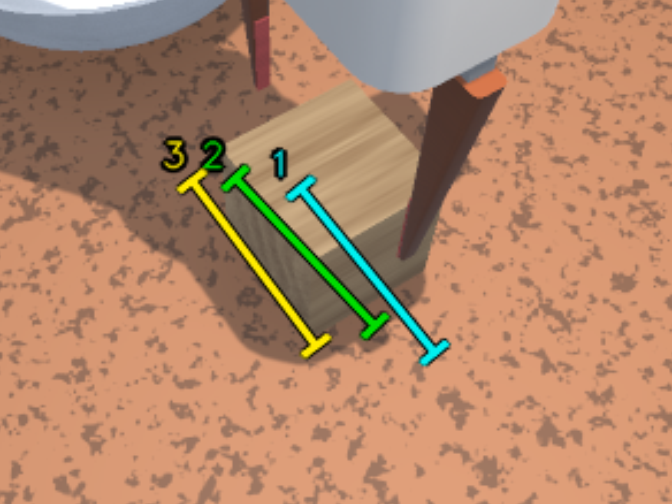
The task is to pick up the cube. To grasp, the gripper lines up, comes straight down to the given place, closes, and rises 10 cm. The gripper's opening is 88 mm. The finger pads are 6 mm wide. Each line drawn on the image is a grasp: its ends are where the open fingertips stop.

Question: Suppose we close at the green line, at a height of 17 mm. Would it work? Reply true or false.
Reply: true
